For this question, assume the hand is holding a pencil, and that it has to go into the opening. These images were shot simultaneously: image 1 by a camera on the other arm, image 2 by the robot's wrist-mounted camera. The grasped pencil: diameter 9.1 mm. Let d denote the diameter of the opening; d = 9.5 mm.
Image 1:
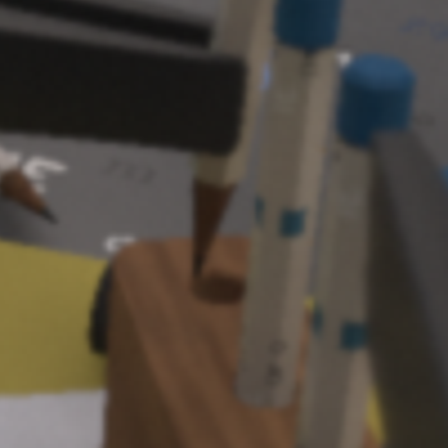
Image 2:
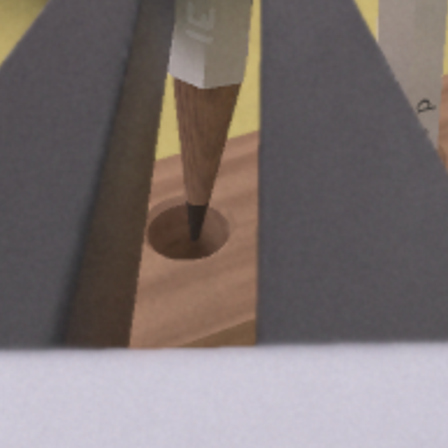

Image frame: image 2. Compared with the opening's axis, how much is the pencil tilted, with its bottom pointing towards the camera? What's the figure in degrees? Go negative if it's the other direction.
+5
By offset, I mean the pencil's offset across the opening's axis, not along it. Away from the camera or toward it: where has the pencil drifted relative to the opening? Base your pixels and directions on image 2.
Toward it
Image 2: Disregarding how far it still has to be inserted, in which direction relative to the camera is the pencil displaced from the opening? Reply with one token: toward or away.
toward
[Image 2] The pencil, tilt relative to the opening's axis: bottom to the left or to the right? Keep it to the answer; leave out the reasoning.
left
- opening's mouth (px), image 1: (219, 286)
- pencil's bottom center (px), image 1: (195, 277)
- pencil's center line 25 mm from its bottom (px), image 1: (220, 151)
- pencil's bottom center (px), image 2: (194, 239)
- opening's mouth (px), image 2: (188, 226)
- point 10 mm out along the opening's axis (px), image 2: (186, 155)
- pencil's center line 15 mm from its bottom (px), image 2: (204, 121)
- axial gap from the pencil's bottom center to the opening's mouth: 2 mm
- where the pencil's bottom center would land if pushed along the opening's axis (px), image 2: (194, 250)
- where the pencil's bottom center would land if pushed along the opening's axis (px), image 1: (194, 285)
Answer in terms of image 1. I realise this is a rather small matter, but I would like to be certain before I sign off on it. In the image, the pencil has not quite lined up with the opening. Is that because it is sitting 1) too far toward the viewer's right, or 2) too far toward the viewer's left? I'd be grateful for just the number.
2
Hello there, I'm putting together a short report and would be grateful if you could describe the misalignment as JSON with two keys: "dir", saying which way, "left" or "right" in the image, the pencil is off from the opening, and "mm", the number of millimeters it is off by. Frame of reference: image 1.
{"dir": "left", "mm": 4}
